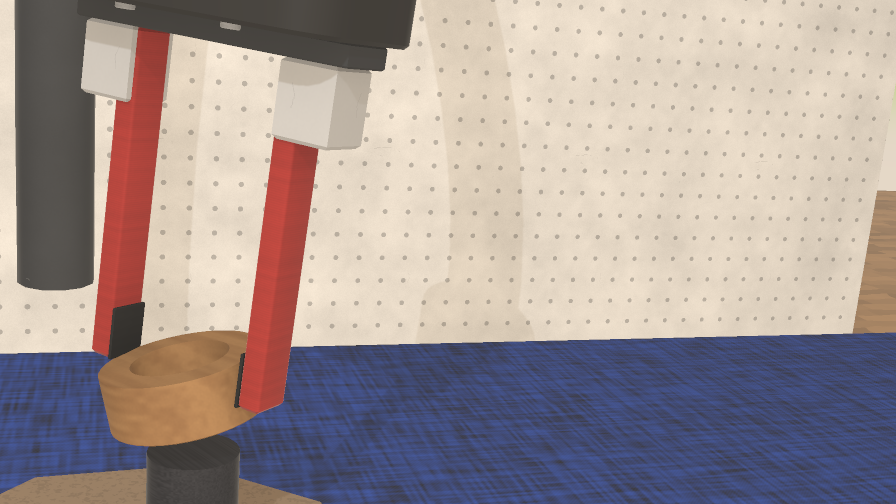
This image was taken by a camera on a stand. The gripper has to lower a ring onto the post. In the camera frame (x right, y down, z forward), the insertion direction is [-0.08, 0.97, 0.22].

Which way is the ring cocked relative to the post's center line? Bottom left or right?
right
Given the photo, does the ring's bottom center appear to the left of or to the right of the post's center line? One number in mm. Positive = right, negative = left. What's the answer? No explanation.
-0.9
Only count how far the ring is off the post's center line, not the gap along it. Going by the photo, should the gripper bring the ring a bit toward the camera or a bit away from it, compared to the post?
A bit toward the camera, 4.2 mm.
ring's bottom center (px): [191, 412]
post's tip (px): [193, 450]
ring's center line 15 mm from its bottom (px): [181, 363]
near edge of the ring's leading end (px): [190, 442]
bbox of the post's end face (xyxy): [146, 432, 239, 470]
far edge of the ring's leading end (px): [192, 386]
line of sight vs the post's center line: 66.0 deg
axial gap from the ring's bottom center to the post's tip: 10.0 mm
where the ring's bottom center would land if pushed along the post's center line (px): [190, 444]
